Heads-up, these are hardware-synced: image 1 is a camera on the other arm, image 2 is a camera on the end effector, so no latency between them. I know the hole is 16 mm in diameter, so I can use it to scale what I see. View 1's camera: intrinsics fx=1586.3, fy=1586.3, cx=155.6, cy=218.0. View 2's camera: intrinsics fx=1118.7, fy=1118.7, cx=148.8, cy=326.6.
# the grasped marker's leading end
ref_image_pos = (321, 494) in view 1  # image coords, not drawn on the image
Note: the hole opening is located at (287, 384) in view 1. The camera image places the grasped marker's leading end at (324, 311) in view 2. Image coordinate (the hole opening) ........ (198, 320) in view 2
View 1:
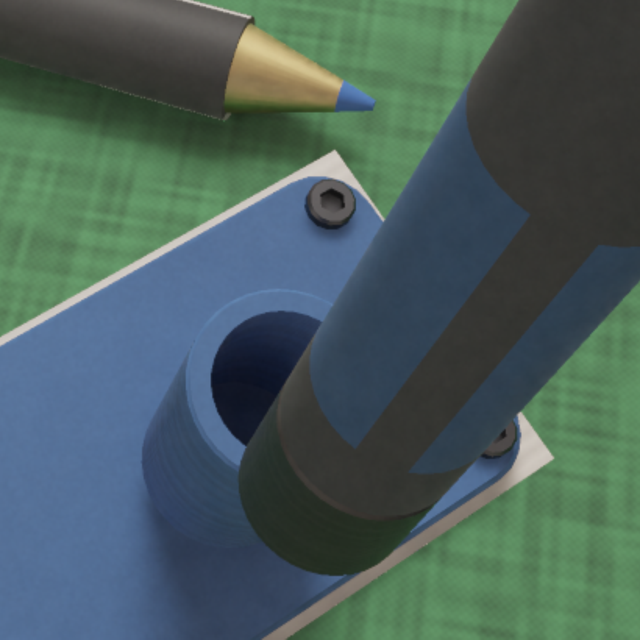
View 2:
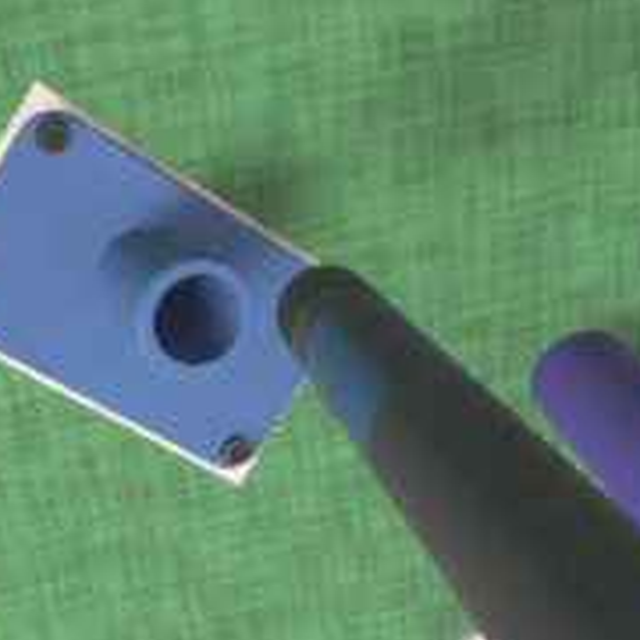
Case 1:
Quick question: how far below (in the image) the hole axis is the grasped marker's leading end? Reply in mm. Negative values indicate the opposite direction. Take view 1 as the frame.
15.4
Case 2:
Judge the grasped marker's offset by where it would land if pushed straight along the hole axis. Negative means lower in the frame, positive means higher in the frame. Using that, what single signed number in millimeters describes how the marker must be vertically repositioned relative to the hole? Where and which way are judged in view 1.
+15.4 mm
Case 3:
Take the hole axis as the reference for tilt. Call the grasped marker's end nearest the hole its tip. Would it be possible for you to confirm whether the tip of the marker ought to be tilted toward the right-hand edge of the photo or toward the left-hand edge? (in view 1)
It ought to be tilted toward the right-hand edge.
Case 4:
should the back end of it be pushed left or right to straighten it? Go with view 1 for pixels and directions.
left
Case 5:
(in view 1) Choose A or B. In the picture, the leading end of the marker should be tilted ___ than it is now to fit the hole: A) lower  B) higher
B
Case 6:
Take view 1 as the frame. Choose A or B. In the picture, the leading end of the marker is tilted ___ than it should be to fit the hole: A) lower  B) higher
A
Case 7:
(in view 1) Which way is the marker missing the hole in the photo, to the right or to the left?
It's missing it to the left.
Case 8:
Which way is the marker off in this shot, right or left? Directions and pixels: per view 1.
It's off to the left.
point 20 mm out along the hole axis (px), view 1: (335, 324)
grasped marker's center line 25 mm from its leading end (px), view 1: (417, 365)
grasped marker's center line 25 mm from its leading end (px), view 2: (365, 359)
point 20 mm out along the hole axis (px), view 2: (238, 351)
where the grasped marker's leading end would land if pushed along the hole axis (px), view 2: (280, 286)
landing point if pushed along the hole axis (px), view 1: (276, 534)
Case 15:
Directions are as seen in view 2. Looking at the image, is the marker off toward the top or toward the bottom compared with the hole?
It's off toward the top of the image.
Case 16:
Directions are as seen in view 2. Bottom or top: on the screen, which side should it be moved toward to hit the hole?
bottom
